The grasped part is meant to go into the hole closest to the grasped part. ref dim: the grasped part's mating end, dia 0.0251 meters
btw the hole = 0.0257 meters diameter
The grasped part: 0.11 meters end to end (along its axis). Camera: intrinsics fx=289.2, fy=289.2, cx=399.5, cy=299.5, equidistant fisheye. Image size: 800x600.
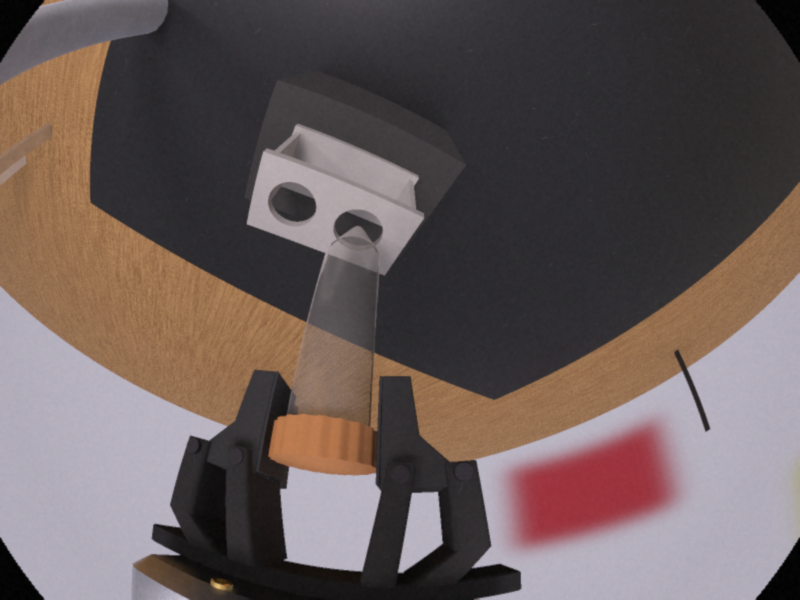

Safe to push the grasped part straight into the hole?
Yes. It's lined up and straight, so guide it straight in.
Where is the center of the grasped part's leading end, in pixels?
(357, 231)
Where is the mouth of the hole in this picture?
(358, 230)
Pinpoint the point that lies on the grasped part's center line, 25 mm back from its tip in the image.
(351, 262)
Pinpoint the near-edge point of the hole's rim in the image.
(362, 209)
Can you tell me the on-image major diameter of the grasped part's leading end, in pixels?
12
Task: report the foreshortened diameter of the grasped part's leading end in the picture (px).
10
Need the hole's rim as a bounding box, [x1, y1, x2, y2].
[333, 209, 383, 250]
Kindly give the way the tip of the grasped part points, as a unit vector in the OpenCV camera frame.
[0.00, -0.74, 0.68]
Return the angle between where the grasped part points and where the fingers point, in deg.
0
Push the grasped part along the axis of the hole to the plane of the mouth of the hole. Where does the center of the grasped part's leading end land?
(357, 231)
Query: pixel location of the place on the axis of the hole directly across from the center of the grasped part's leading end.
(358, 231)
